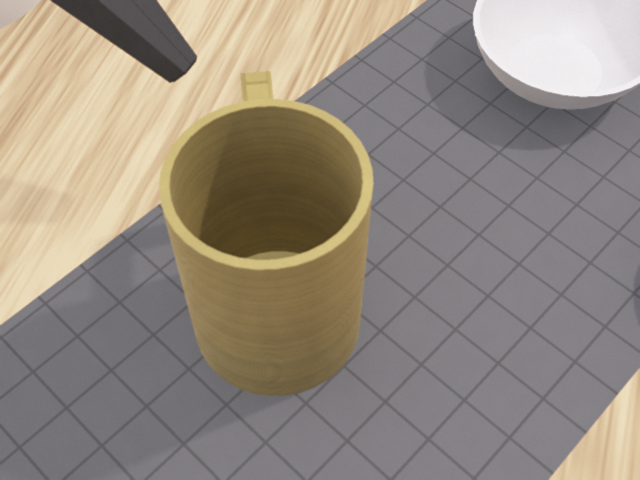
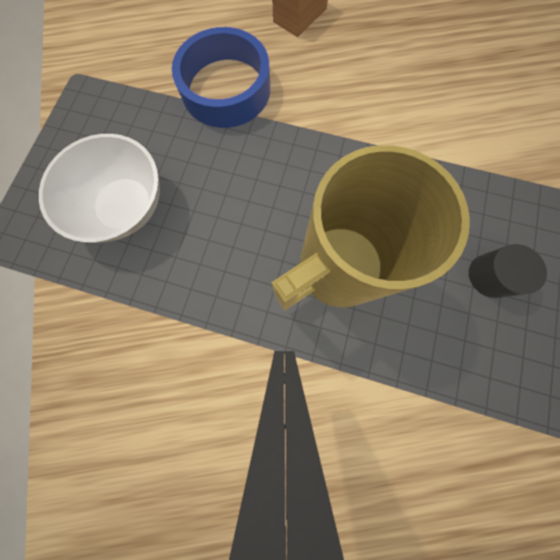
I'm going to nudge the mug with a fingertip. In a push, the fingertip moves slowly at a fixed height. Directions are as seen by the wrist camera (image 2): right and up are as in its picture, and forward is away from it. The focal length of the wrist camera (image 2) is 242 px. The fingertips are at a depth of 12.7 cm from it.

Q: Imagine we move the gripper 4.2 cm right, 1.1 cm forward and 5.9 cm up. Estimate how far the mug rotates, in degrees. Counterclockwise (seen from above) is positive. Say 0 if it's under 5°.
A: 0

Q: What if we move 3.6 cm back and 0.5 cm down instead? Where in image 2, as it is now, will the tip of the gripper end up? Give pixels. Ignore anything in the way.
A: [285, 399]

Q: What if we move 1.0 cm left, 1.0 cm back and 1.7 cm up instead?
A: [263, 328]
